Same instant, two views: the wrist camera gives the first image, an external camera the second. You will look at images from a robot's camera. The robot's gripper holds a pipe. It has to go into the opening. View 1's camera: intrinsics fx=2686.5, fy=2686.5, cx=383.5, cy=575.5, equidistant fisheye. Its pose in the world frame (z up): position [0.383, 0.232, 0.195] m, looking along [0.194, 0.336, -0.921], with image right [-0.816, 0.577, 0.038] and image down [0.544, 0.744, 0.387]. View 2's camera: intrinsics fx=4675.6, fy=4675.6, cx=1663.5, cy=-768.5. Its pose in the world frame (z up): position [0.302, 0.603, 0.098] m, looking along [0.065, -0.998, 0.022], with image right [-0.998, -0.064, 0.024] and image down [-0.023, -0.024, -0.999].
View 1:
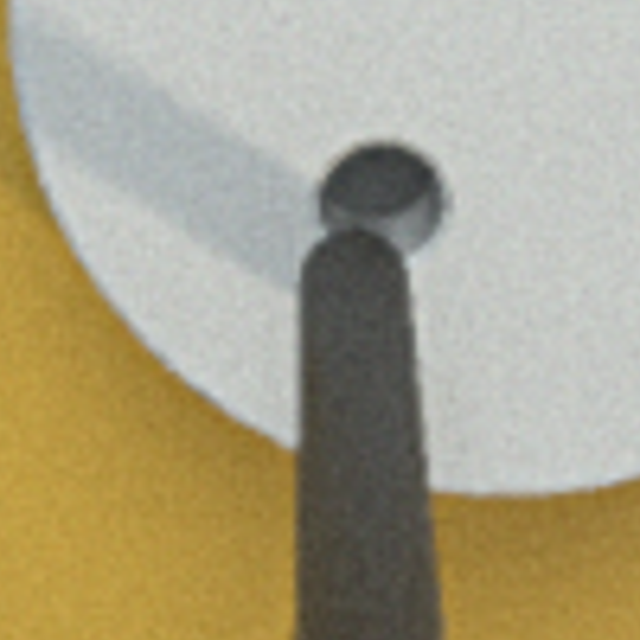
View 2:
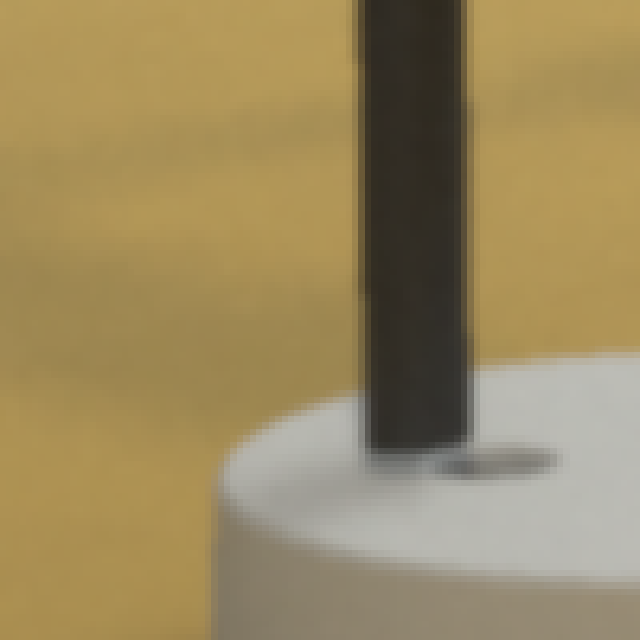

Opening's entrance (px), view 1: (381,206)
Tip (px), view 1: (354,281)
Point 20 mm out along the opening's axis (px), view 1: (394,290)
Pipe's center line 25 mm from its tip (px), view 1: (359,416)
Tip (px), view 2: (417,441)
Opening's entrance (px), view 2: (489,461)
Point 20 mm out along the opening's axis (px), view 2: (498,179)
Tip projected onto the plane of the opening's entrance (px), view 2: (417,468)
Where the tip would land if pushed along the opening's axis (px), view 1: (353,273)
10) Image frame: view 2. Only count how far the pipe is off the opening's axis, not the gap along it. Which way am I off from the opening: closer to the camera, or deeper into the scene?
Closer to the camera.
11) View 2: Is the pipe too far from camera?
No
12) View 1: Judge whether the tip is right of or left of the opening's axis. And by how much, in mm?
Left, 2.5 mm
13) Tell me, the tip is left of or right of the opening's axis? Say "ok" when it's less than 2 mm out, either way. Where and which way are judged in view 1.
Left
